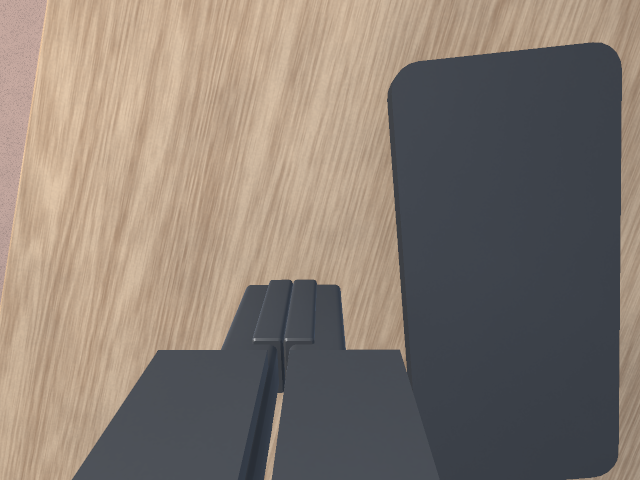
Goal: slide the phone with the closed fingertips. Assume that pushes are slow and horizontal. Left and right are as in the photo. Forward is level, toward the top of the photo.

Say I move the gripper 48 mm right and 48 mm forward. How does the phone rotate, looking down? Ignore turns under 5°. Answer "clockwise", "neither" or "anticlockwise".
clockwise

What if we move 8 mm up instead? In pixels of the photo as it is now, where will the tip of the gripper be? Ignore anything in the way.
[291, 310]
